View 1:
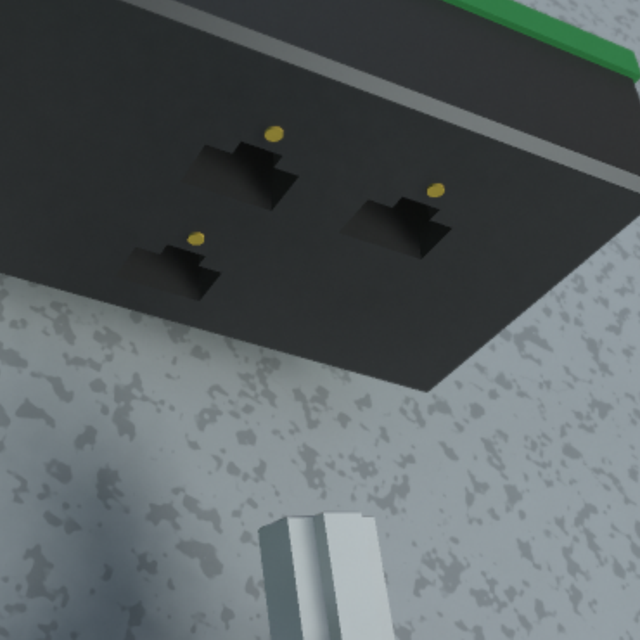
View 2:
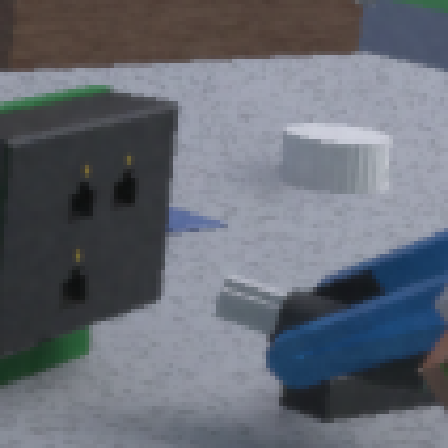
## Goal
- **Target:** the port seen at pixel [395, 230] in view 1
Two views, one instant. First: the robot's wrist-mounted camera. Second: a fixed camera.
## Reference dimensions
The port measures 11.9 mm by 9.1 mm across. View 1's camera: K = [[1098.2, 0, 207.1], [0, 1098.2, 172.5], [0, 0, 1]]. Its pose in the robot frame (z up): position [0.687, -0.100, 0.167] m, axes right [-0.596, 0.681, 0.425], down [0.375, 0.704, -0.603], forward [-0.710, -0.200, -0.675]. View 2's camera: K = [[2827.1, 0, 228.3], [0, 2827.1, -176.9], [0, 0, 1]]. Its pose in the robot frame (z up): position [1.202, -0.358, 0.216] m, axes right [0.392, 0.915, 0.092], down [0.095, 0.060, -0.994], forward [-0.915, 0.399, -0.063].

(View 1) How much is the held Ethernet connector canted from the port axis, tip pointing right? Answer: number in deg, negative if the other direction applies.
-5
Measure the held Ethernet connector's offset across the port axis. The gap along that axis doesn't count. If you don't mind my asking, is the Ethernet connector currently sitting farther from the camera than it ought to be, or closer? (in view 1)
farther
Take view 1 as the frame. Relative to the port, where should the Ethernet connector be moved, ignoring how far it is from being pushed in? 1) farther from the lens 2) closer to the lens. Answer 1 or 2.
2
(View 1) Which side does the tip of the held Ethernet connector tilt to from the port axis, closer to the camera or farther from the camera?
Closer
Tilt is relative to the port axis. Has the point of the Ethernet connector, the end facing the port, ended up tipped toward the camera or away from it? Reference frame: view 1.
Toward the camera
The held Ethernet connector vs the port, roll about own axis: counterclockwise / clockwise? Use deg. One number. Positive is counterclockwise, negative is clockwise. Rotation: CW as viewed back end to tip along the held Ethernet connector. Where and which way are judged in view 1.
-1
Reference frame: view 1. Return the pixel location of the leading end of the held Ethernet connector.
(315, 521)
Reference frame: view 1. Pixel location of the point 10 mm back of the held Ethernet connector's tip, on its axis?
(329, 614)
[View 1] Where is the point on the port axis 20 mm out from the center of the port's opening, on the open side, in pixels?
(413, 374)
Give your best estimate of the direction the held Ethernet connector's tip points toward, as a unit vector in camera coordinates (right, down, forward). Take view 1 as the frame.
[-0.10, -0.88, 0.46]
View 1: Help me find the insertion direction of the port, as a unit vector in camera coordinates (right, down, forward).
[0.02, -0.74, 0.67]
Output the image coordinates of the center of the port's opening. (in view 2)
(124, 194)
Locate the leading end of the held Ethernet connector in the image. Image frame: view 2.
(222, 297)
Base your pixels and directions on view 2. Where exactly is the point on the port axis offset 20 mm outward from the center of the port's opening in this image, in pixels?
(199, 208)
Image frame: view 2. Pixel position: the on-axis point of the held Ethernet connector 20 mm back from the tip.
(302, 325)
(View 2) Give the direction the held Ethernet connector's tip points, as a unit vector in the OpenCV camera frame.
[-0.93, -0.28, 0.22]
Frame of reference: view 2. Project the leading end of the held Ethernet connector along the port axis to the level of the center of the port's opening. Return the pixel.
(114, 275)
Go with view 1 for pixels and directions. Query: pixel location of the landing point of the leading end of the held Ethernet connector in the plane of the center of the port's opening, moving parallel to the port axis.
(305, 310)
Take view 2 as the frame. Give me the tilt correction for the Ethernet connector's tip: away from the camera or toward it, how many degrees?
Away from the camera, 15°
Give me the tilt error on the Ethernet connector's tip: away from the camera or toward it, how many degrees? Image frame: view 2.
Toward the camera, 15°
